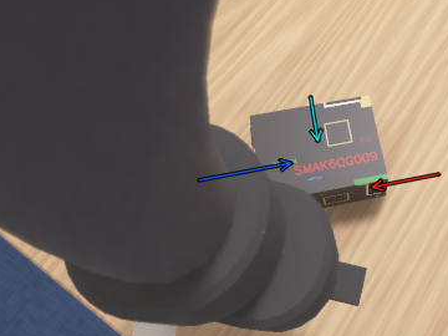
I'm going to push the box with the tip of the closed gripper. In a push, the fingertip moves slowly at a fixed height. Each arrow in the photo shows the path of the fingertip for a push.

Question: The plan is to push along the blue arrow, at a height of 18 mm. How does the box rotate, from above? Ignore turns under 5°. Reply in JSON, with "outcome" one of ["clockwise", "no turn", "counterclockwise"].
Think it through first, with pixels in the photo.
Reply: The push goes from (199, 180) to (290, 163).
In the photo, it goes mostly right.
The center of mass is at (319, 156).
The push's line passes through the center of mass.
Pushing right, through the center of mass, slides it with almost no turn.
Answer: {"outcome": "no turn"}
